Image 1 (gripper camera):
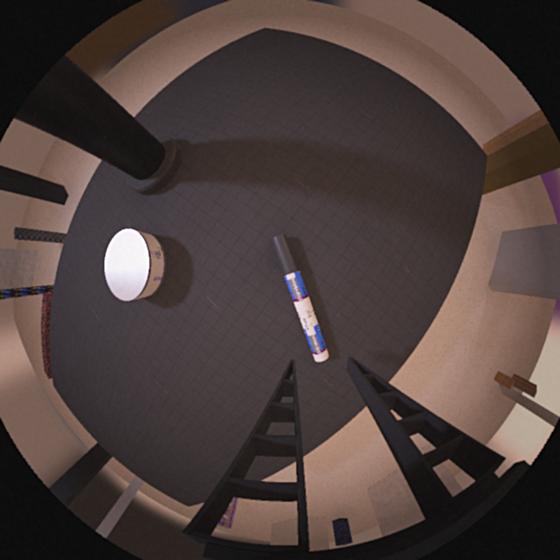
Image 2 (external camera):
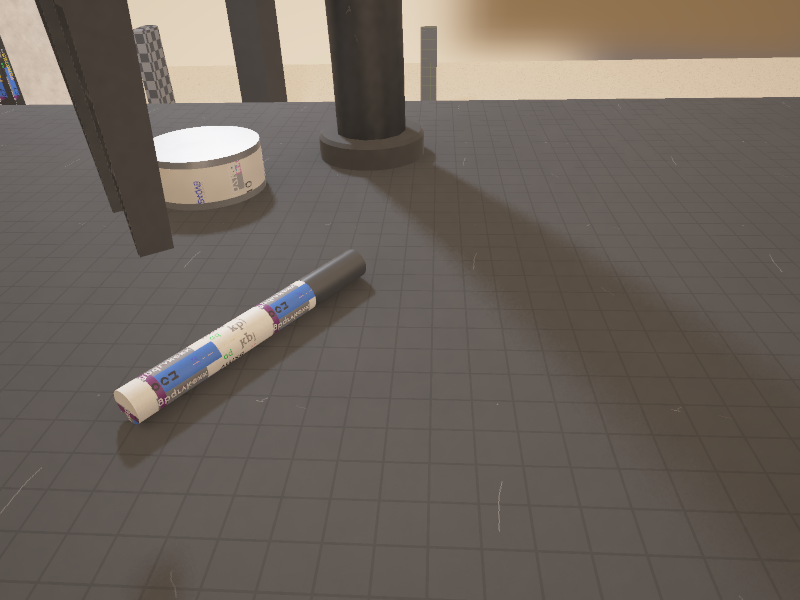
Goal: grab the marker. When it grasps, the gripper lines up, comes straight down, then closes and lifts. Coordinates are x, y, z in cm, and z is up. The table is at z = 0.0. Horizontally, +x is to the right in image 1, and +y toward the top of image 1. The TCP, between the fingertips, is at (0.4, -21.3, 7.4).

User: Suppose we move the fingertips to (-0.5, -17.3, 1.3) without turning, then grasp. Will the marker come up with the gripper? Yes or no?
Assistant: No

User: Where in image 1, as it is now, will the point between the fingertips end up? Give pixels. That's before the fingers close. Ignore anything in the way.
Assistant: (304, 301)

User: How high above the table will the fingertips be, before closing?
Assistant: 1.3 cm

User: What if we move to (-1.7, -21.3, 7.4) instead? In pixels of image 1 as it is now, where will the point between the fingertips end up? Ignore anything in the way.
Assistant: (293, 365)

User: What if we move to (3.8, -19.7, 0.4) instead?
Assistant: (341, 320)

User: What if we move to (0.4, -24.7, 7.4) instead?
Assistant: (318, 399)

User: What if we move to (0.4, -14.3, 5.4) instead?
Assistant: (320, 271)

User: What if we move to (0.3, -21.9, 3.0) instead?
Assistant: (313, 349)

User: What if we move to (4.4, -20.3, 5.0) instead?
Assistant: (361, 339)

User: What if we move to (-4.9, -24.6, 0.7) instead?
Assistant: (263, 362)
